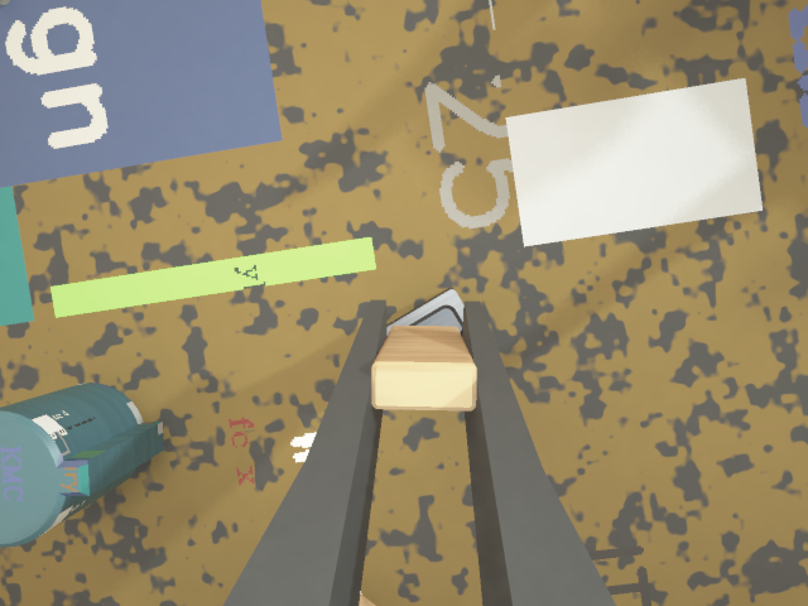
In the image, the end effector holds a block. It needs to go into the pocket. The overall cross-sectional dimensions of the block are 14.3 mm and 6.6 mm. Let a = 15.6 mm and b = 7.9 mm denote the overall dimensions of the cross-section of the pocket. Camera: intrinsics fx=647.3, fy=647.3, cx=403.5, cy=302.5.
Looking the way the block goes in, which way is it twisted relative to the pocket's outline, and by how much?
Clockwise, 32°
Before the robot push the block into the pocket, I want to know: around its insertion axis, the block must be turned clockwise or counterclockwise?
Counterclockwise
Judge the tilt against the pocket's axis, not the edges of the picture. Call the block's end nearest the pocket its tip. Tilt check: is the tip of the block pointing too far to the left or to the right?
left
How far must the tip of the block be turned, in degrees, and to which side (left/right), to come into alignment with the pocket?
2 degrees, right
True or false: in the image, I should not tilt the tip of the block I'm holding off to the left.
True
